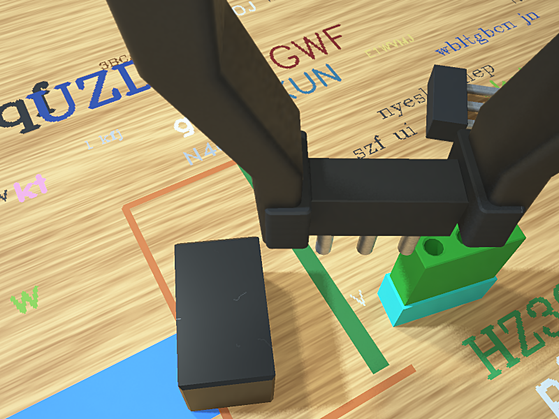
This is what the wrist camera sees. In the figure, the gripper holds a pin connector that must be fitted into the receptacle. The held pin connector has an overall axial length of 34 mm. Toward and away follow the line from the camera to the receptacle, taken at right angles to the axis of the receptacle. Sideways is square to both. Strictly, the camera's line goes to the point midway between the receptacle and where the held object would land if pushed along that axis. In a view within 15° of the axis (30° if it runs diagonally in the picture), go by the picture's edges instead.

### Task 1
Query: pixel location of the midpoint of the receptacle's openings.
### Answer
[467, 236]

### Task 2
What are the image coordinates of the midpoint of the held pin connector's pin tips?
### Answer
[364, 248]

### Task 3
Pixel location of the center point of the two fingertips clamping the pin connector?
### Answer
[379, 206]

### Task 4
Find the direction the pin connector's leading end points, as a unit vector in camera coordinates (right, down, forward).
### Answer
[-0.03, 0.55, 0.83]

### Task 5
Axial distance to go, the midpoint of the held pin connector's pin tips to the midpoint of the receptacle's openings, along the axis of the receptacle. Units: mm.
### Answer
12.9 mm

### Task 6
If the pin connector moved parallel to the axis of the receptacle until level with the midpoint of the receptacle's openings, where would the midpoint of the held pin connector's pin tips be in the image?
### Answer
[357, 268]

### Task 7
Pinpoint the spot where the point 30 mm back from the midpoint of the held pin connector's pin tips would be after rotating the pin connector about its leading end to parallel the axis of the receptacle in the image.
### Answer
[384, 188]

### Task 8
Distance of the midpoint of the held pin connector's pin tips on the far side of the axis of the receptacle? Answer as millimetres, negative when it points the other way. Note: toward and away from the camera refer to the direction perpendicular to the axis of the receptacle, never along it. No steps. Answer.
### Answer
-28.7

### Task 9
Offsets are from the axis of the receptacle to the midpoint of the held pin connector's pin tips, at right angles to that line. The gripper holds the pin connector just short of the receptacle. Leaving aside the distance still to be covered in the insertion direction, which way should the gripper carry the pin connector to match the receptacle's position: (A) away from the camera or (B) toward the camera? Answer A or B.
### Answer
A

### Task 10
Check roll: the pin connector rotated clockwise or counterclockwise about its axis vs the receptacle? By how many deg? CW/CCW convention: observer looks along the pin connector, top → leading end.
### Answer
Clockwise, 18°

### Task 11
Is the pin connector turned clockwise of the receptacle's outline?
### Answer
Yes.

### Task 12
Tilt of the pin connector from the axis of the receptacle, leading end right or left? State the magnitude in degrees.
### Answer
0°

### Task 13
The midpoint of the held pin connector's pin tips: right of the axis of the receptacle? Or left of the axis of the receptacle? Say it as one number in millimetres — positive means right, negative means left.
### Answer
-25.7
